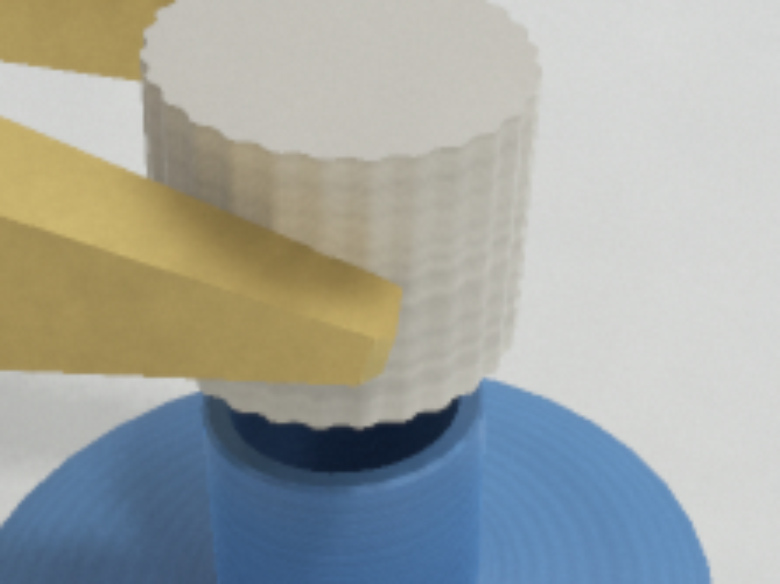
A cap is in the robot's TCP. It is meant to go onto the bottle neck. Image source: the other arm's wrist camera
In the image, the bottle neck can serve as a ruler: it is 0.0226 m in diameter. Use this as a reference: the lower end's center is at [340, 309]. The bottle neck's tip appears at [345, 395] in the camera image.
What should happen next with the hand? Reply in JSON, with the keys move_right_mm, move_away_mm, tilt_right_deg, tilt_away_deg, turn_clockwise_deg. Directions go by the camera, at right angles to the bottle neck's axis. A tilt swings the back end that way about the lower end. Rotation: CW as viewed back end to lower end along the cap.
{"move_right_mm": 0.2, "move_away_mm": 1.8, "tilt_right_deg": -2, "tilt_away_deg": 1, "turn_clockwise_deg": 0}
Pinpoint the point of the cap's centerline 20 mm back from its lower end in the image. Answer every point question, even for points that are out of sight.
[346, 90]
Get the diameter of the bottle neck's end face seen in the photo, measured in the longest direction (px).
272 px
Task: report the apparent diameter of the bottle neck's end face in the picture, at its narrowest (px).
170 px
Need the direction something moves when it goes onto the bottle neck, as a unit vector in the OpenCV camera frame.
[-0.12, 0.81, 0.57]
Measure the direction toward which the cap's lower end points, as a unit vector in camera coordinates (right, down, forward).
[-0.16, 0.80, 0.58]
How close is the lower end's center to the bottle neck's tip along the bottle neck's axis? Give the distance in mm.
10 mm
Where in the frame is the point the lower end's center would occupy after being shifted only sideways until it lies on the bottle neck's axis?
[343, 295]
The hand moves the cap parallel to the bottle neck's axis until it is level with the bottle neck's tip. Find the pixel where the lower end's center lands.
[343, 410]
